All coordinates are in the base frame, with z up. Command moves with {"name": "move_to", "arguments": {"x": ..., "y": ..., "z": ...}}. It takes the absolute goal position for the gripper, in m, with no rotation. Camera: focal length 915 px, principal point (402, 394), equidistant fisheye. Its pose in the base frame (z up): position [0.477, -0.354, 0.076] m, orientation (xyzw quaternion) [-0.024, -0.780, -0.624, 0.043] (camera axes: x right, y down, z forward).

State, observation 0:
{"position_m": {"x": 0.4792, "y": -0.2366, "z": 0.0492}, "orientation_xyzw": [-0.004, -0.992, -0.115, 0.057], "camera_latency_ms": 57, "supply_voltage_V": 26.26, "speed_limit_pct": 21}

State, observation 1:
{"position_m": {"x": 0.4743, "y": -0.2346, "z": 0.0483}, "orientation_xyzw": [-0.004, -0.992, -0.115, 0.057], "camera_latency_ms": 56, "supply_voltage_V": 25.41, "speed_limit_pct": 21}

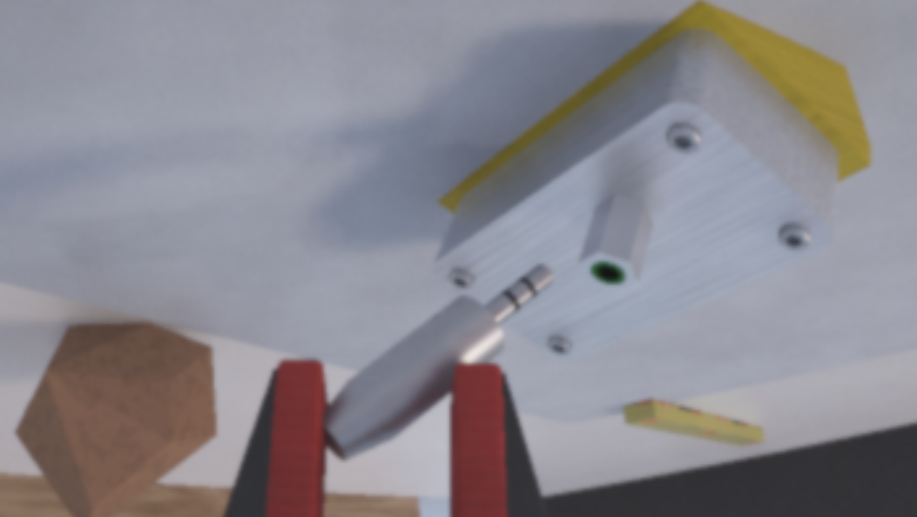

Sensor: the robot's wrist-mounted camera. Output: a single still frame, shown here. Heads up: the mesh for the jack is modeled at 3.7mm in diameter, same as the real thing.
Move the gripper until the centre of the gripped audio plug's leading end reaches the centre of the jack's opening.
{"name": "move_to", "arguments": {"x": 0.4646, "y": -0.2327, "z": 0.0485}}

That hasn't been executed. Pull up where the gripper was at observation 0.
{"x": 0.4792, "y": -0.2366, "z": 0.0492}
